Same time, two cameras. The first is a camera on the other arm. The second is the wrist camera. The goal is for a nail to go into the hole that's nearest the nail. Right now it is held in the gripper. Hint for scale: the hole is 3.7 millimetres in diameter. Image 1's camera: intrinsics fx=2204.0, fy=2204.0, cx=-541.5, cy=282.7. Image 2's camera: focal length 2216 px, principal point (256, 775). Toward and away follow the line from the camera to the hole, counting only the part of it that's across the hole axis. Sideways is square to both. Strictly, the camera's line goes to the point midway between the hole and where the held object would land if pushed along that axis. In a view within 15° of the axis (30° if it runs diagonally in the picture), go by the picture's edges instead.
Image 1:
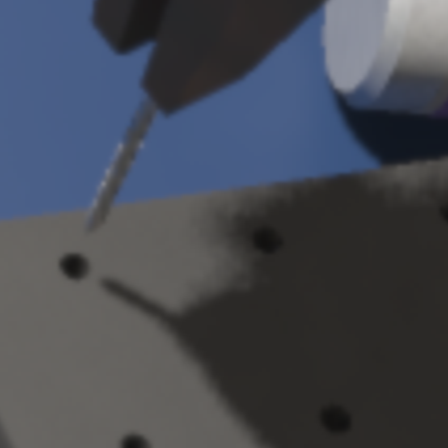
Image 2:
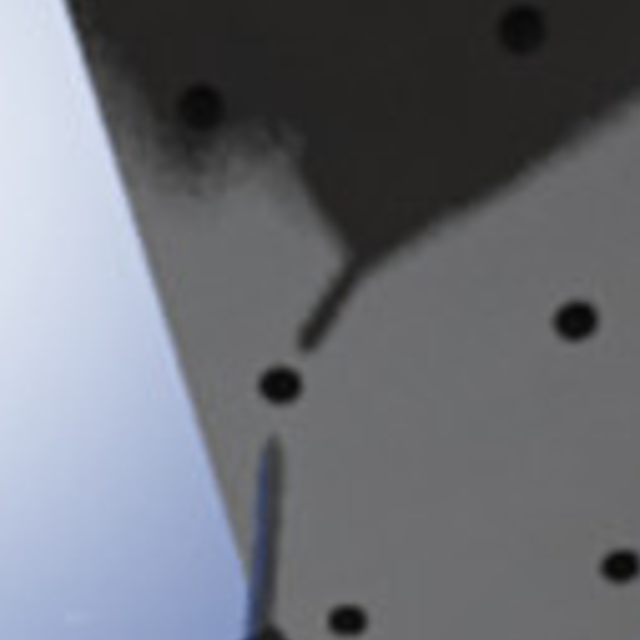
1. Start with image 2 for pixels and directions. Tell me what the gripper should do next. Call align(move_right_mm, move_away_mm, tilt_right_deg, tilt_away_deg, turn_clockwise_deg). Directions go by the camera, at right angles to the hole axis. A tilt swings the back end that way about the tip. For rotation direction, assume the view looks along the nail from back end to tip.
align(0.4, -0.3, 2, -1, 0)
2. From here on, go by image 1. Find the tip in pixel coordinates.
(88, 233)
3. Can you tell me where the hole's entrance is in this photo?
(75, 266)
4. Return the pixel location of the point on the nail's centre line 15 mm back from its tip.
(121, 163)
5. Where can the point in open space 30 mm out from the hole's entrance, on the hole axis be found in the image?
(147, 133)
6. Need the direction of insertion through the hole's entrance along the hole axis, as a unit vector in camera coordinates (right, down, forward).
[-0.01, 0.47, 0.88]
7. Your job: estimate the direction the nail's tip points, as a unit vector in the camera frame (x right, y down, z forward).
[0.00, 0.50, 0.87]
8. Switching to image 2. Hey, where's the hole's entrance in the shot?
(280, 385)
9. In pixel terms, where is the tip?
(274, 435)
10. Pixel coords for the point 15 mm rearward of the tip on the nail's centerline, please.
(265, 545)
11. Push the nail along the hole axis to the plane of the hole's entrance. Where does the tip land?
(275, 388)
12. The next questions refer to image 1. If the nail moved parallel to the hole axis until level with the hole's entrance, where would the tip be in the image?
(72, 263)
